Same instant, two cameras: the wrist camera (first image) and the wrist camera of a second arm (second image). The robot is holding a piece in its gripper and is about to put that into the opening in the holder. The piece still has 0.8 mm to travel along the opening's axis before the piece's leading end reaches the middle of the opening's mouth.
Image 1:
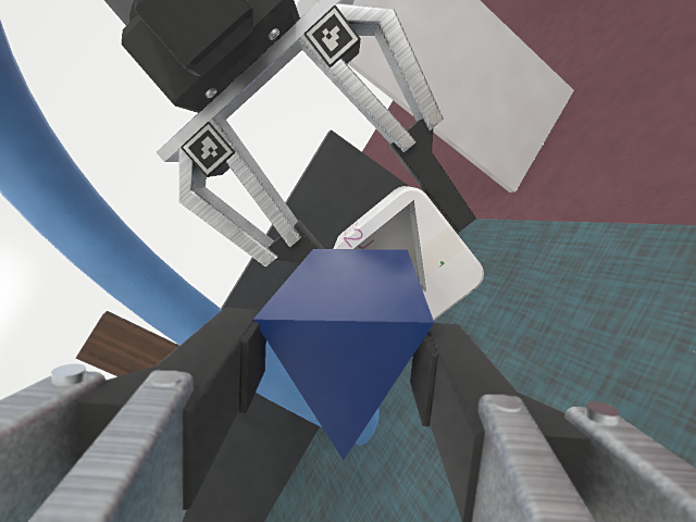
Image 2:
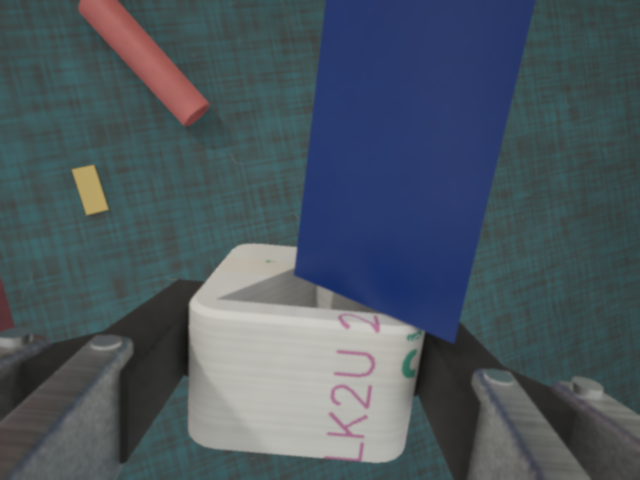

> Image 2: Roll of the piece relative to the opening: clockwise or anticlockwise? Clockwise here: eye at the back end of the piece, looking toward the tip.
clockwise
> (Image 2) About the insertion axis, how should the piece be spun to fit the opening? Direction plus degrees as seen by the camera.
CCW 39.2°
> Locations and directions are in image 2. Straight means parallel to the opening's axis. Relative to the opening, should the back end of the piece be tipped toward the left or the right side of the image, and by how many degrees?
Toward the left side, 2.0 degrees
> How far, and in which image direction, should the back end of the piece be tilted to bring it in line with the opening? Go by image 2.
2.0° to the left
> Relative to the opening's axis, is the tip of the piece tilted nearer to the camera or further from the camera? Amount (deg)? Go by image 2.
0.5° further
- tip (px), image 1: [360, 275]
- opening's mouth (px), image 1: [393, 251]
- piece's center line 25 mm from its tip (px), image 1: [357, 290]
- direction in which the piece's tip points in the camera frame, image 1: [0.07, -0.20, 0.98]
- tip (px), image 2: [390, 292]
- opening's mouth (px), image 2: [314, 287]
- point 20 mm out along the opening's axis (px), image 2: [322, 208]
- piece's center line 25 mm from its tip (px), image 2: [409, 192]
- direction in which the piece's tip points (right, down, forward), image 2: [-0.13, 0.96, 0.26]
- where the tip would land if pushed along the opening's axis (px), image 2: [390, 296]
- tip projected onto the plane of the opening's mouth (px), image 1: [360, 275]
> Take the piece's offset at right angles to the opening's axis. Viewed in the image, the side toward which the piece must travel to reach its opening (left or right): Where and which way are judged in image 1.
Right
